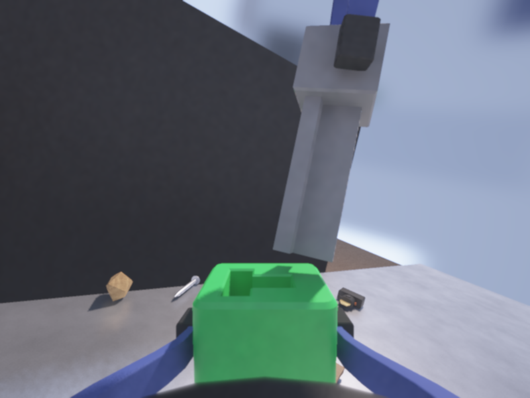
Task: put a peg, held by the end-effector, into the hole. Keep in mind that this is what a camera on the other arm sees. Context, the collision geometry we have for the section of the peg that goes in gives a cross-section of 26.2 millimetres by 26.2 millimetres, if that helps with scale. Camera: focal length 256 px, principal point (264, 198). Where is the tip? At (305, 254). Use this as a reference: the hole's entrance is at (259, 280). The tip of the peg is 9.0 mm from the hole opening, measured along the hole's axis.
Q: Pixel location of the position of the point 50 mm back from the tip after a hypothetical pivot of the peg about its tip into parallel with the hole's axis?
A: (306, 150)
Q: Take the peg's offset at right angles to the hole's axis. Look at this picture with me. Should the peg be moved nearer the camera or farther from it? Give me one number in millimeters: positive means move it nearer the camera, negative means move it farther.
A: +11.2 mm
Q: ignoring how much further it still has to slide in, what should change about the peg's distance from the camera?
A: make it closer
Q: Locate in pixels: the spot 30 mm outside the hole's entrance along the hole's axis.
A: (258, 214)
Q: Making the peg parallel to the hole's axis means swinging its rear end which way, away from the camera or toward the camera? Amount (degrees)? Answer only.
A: toward, 9.4 deg
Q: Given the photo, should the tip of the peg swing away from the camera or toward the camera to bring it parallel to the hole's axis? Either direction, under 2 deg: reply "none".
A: away
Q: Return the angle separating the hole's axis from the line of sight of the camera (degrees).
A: 68.5 deg
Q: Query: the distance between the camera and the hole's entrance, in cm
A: 12.1 cm
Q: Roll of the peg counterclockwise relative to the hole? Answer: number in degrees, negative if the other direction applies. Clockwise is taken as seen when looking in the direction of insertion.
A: -18.1
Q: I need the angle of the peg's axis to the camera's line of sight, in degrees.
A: 84.5 deg
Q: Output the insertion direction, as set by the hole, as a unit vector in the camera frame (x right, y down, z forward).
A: [0.00, 1.00, 0.07]
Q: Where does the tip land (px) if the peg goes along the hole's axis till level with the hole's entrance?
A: (305, 272)
